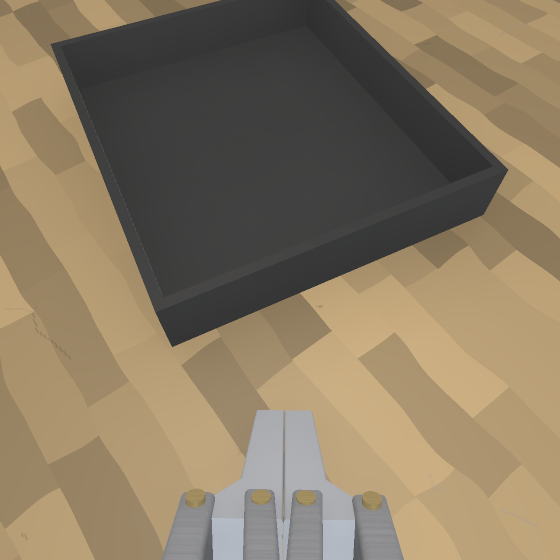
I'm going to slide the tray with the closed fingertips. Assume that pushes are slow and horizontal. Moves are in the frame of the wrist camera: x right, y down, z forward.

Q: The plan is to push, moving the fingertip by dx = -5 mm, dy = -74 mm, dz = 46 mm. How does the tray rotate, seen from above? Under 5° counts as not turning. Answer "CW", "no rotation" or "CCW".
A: no rotation
